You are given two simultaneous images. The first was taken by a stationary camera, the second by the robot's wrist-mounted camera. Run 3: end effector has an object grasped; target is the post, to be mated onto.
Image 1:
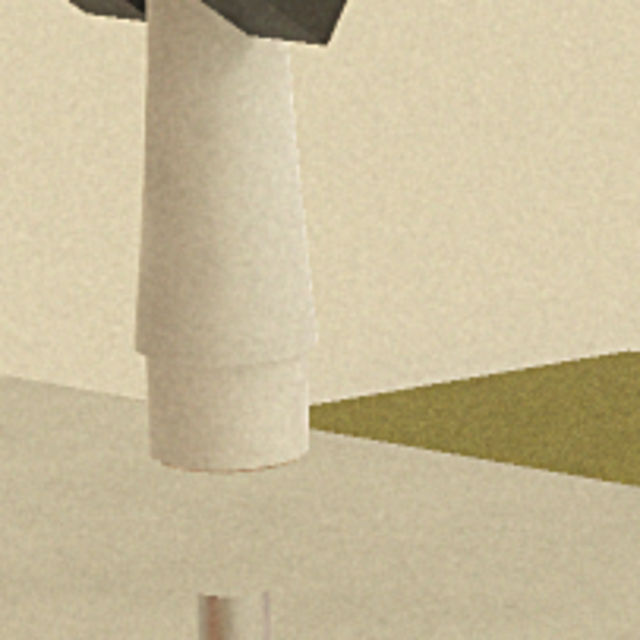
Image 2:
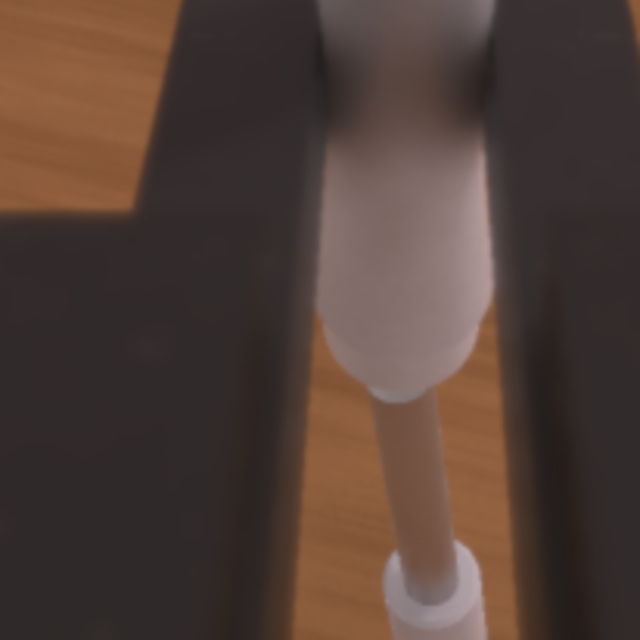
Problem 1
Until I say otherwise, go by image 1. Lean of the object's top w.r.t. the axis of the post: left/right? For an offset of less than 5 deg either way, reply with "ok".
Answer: ok
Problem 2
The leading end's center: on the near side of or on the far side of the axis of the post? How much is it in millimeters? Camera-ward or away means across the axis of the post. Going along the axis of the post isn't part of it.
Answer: near side, 1 mm
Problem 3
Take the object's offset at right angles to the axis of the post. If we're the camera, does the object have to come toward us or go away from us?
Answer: away from us
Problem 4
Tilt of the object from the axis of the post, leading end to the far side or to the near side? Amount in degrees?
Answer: far side, 5 deg
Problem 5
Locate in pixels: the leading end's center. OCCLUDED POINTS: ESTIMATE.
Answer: (229, 451)
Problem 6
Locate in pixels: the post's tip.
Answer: (233, 588)
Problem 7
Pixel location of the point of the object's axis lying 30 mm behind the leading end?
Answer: (217, 37)
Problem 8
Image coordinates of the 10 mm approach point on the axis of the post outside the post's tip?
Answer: (228, 452)
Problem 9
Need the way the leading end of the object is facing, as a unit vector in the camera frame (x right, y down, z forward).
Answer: [0.02, 0.98, 0.21]
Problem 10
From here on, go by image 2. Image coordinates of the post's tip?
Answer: (398, 371)
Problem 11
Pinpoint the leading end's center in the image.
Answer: (400, 320)
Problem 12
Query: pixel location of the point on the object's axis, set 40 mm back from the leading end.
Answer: (405, 42)
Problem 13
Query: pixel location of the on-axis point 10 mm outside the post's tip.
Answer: (389, 313)
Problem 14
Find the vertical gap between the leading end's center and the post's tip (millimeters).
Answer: 10 mm
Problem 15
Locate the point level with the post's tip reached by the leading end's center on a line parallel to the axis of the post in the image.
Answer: (409, 379)
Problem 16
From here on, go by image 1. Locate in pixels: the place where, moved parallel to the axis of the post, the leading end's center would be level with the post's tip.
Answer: (233, 591)
